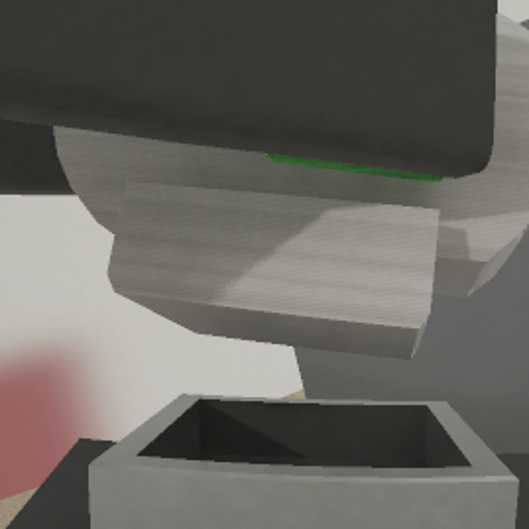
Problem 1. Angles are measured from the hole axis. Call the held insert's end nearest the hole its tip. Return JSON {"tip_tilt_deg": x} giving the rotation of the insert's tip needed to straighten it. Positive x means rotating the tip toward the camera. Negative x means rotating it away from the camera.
{"tip_tilt_deg": -12}

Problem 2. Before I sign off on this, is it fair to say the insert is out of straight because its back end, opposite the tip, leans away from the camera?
Yes

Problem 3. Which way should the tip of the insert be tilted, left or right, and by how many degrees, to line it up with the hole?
Right, 6 degrees

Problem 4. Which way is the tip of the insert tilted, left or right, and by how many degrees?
Left, 6 degrees

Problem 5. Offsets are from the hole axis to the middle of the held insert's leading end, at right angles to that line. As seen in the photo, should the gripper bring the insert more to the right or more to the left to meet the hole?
It should bring it more to the right.

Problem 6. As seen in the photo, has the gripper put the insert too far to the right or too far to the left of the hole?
It has put it too far to the left.

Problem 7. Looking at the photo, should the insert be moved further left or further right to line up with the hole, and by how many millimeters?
Further right, 3.2 mm

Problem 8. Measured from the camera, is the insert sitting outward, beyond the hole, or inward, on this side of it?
Inward

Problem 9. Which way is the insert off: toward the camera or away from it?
Toward the camera, 2.8 mm.

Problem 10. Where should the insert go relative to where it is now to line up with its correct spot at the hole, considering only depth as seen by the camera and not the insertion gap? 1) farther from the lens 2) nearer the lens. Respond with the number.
1
